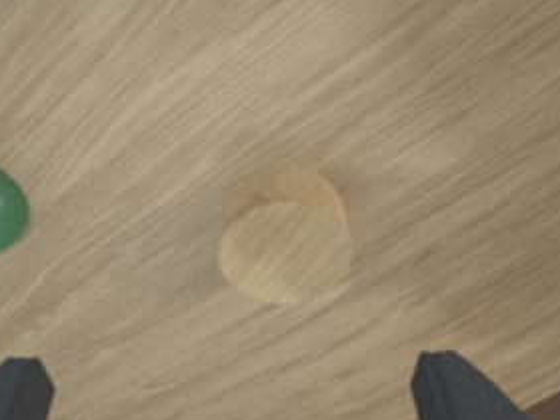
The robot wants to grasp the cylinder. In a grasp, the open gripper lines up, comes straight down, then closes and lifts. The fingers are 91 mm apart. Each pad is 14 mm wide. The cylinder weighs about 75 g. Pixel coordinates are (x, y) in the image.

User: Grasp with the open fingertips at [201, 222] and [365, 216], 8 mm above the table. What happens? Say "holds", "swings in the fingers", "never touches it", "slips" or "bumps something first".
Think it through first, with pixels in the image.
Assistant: Way in: clear.
The fingers overlap it by 25 mm from their tips.
Width at the pads: 69 mm
Once gripped, the pads press on it head-on.
Weight: about 75 g
Center of mass: [284, 237], 6 mm horizontally from the middle of where it's gripped
The pads can hold that.
Answer: holds
